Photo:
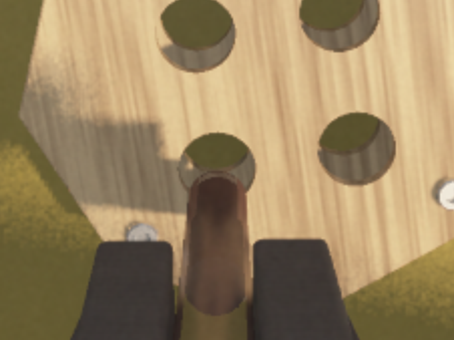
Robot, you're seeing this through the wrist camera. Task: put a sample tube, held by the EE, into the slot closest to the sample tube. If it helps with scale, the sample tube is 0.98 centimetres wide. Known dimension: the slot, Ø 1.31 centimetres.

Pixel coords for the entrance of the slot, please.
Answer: [217, 169]
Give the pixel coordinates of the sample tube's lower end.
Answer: [217, 196]
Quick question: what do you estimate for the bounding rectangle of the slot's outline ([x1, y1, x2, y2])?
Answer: [178, 132, 256, 205]
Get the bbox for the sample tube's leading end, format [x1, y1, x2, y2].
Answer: [191, 171, 243, 222]
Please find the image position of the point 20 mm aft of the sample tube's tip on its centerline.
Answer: [216, 246]
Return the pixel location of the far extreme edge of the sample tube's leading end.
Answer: [218, 222]
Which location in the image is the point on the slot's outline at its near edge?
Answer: [215, 132]
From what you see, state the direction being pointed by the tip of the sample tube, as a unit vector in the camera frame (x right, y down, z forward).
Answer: [0.03, -0.17, 0.98]
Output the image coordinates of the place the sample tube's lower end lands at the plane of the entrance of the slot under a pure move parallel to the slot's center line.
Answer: [217, 190]
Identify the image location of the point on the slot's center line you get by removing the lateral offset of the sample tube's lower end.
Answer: [217, 175]
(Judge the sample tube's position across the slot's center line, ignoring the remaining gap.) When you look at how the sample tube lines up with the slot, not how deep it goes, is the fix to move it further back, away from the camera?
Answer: No
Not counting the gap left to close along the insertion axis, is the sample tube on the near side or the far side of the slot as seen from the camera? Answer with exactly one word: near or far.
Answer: far
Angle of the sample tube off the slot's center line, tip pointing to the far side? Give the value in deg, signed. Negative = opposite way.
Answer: 2
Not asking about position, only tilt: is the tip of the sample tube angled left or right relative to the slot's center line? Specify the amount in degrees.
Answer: 1° right
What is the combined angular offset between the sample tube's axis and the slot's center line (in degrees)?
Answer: 3
